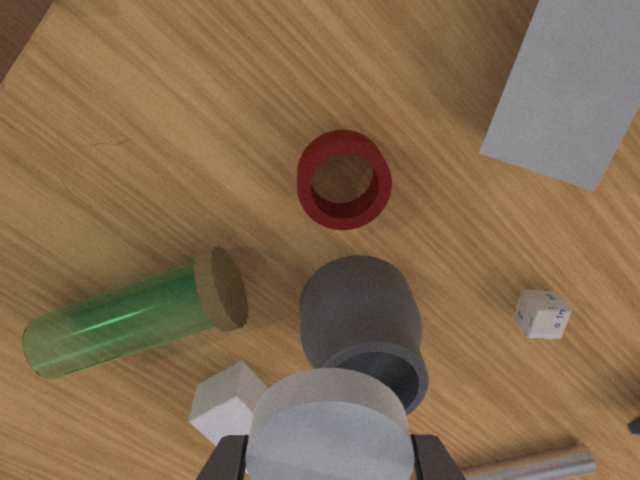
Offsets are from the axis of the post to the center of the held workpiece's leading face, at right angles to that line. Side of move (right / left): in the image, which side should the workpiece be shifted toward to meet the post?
Right
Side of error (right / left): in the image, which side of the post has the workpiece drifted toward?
Left
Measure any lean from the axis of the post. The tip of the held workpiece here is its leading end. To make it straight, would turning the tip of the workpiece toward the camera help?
Yes
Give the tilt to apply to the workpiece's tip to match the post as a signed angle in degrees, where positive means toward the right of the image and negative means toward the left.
-3°
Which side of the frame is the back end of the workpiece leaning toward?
Left
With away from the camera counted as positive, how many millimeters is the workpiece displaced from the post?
-9.0 mm
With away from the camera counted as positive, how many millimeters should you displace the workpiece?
9.0 mm
